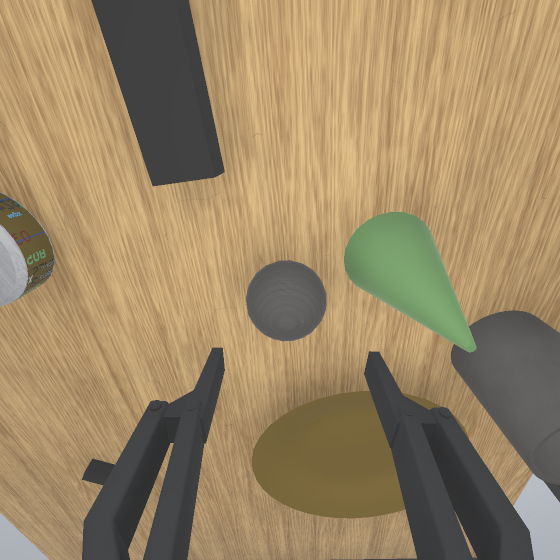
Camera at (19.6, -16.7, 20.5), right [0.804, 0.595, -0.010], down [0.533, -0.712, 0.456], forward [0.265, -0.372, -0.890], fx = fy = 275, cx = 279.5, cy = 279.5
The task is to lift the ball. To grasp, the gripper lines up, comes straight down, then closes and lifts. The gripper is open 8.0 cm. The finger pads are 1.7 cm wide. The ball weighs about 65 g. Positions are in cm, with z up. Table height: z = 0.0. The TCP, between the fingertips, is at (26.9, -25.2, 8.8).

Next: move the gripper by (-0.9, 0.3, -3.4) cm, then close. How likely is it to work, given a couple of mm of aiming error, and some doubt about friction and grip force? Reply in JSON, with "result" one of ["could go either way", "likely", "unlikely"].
{"result": "unlikely"}

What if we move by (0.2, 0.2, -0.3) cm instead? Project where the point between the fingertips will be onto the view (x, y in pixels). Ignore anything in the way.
(299, 357)

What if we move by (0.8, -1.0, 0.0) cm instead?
(295, 377)

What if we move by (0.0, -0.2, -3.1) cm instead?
(291, 329)
